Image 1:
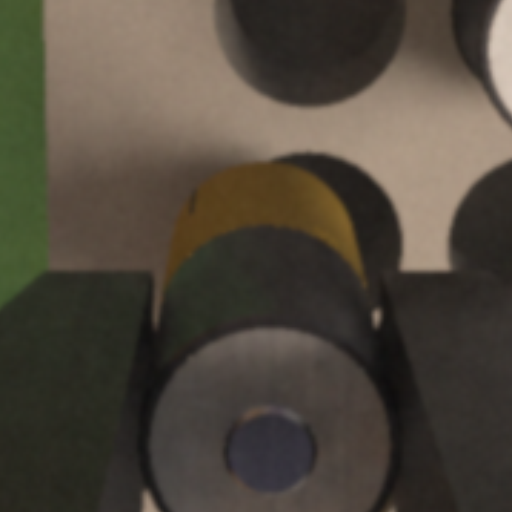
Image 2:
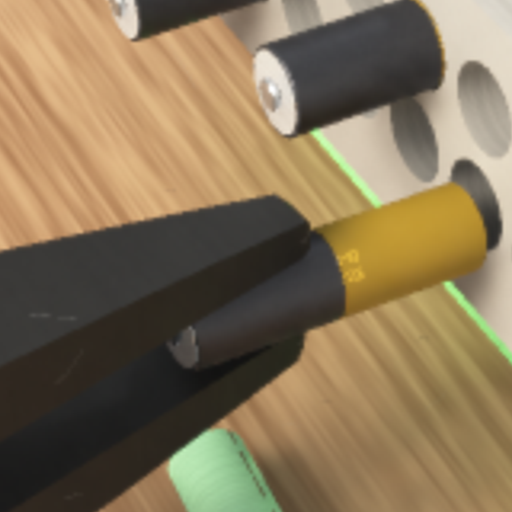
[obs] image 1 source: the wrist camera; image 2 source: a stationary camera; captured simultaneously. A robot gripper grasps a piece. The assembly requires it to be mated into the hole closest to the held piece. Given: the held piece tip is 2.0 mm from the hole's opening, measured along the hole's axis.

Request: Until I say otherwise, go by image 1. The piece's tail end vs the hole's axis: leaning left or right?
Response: right
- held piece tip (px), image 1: [262, 251]
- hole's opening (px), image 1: [308, 245]
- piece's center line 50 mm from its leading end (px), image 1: [270, 446]
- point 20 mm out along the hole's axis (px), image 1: [305, 305]
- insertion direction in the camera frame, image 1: [0.04, -0.16, 0.99]
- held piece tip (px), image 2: [463, 226]
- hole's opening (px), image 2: [475, 204]
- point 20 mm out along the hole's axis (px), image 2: [363, 247]
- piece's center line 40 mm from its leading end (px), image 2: [235, 305]
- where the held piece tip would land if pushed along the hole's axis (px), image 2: [474, 222]
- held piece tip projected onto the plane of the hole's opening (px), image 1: [263, 246]

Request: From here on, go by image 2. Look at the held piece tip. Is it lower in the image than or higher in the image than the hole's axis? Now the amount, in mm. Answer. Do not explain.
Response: lower, 2.5 mm

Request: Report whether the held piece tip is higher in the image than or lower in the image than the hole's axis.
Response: lower
